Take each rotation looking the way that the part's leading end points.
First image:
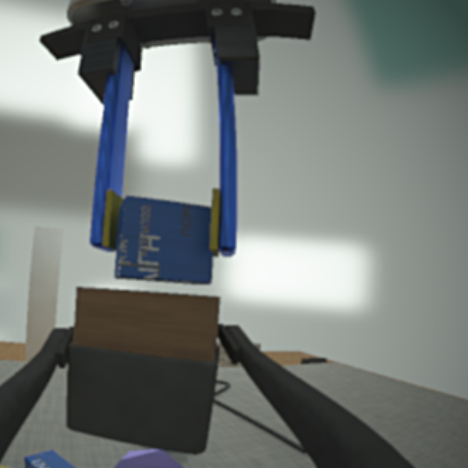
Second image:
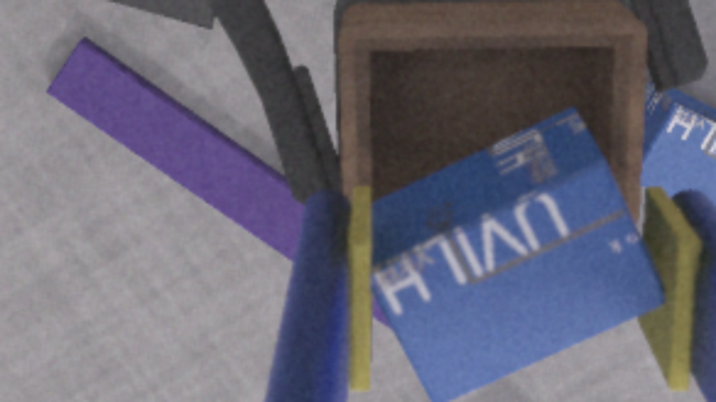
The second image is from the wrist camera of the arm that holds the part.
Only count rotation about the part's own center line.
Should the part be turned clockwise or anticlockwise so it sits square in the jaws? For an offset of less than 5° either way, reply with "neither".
Clockwise
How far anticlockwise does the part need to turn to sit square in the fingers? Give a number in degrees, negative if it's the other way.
-27
